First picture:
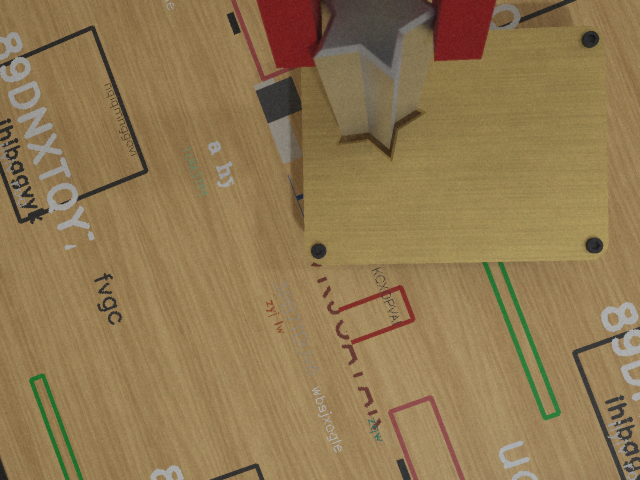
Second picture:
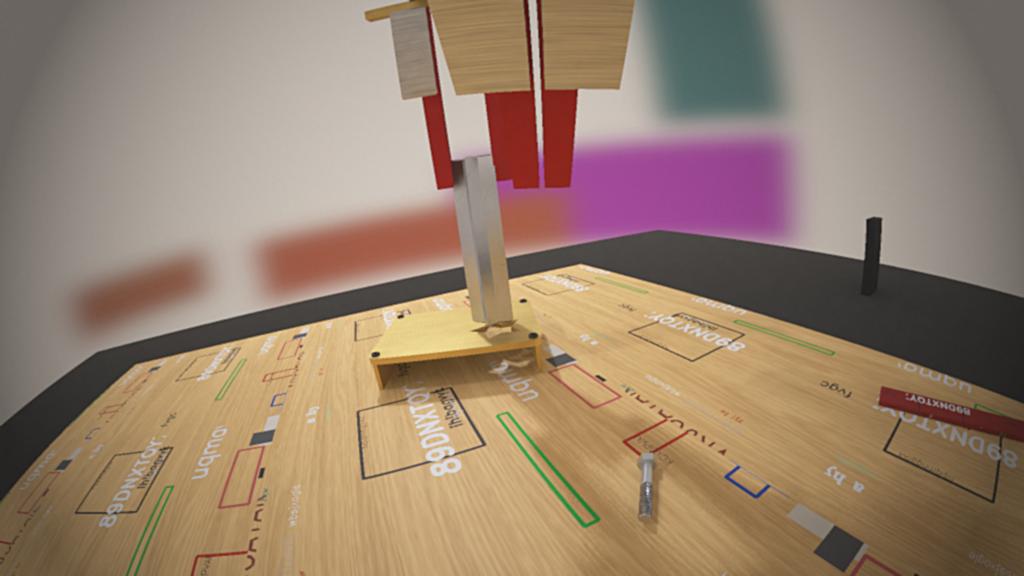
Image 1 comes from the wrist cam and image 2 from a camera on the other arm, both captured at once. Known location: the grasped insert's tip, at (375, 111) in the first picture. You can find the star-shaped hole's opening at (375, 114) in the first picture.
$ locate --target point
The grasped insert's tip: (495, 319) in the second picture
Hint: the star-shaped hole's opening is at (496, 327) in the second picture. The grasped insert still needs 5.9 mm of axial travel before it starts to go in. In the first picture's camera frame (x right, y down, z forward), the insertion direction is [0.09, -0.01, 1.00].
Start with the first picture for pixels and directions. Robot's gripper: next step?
It's lined up and straight, so guide it straight in.
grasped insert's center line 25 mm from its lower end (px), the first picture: (374, 96)
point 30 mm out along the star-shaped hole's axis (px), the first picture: (374, 98)
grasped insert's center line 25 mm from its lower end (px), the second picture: (490, 284)
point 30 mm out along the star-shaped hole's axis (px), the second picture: (490, 286)
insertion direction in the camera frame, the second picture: [0.12, 0.96, 0.26]
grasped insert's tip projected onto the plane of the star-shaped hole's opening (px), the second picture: (496, 327)
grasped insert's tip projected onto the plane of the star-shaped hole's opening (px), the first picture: (375, 114)
